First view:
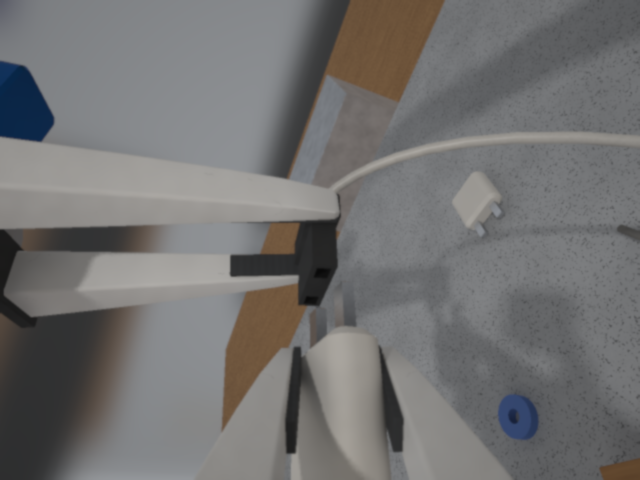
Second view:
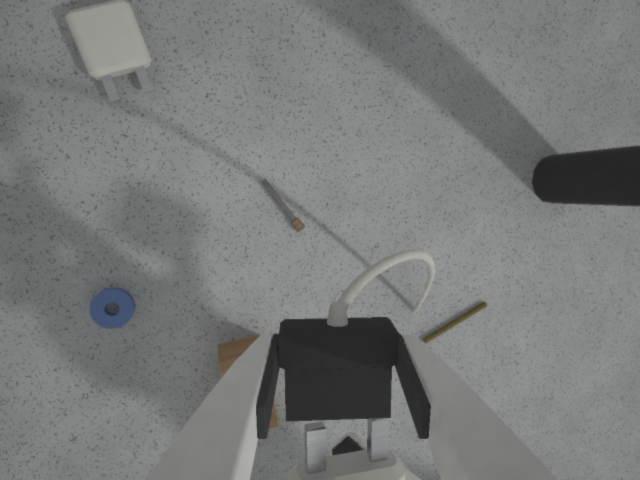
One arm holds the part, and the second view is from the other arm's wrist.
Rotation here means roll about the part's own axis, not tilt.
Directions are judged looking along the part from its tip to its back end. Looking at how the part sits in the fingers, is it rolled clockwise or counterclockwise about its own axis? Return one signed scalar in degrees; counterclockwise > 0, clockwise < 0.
22
